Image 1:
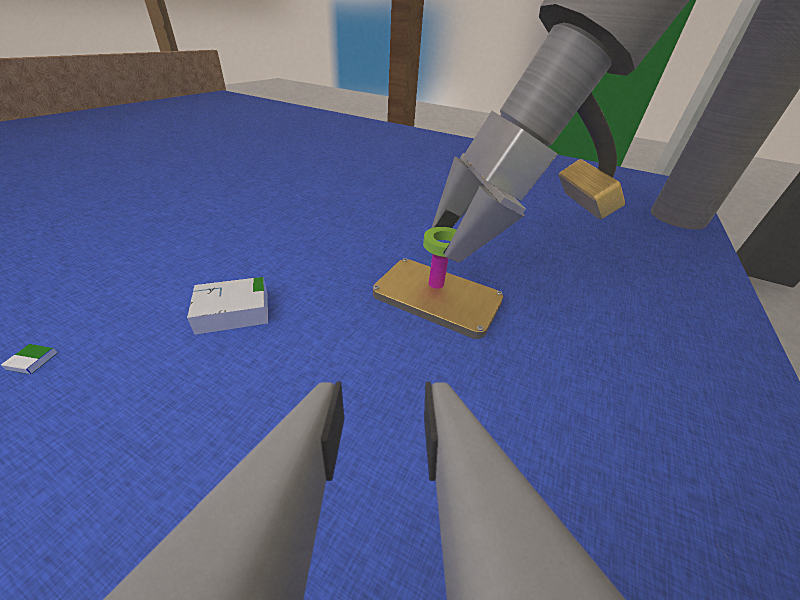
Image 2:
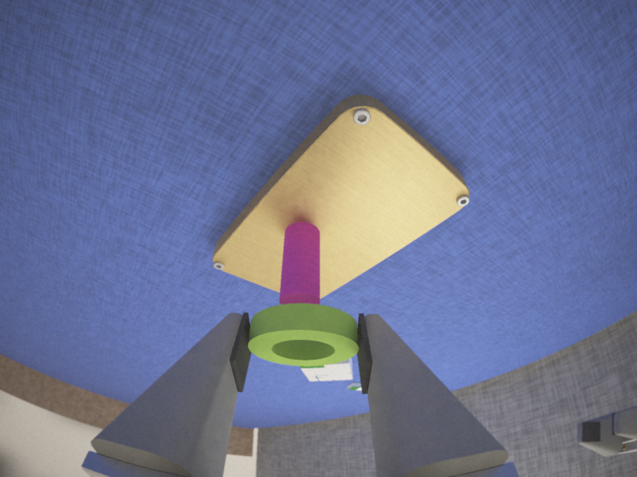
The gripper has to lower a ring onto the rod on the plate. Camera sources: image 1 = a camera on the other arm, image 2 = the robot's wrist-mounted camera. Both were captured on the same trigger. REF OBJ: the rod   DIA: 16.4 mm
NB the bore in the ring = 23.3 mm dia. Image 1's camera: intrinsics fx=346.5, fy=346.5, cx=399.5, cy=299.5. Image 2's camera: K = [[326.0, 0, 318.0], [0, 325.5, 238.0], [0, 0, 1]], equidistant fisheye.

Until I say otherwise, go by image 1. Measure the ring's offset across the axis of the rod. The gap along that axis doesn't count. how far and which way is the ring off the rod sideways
1.8 mm right
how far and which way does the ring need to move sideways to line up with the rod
1.8 mm left
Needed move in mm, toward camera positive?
-1.5 mm
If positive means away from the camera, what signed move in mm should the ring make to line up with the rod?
+1.5 mm
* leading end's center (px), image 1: (444, 245)
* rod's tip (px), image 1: (440, 254)
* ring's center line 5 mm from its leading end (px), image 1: (444, 241)
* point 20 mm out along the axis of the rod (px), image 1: (443, 237)
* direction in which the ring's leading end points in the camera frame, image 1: [-0.06, 0.77, 0.63]
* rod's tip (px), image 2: (299, 302)
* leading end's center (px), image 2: (303, 327)
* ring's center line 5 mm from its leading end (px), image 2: (303, 339)
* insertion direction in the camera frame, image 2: [0.00, -0.78, 0.63]
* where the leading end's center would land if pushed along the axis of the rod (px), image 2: (304, 300)
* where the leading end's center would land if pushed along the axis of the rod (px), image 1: (442, 256)
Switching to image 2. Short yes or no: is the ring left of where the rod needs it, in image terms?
No
